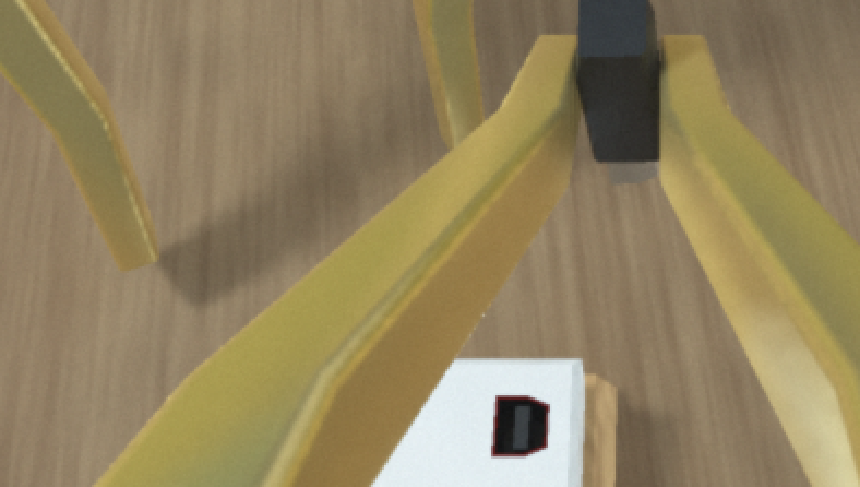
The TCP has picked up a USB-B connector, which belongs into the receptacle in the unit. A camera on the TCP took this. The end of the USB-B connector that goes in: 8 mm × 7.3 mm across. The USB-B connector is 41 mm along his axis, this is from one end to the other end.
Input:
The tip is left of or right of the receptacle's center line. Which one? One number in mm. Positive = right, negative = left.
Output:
24
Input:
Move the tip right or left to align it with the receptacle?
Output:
left
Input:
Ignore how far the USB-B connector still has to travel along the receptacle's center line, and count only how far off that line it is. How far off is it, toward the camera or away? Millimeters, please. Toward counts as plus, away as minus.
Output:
-31 mm
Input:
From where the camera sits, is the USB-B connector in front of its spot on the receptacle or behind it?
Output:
behind
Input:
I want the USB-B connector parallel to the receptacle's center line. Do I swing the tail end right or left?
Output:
right
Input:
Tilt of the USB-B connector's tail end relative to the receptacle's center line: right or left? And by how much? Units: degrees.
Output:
left, 3°
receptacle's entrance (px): (520, 426)
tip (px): (634, 161)
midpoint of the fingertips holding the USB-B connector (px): (621, 71)
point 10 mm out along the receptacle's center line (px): (514, 407)
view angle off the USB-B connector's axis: 26°
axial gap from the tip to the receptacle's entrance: 23 mm
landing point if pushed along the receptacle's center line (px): (636, 220)
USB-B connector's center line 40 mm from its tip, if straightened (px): (629, 22)
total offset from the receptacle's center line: 39 mm
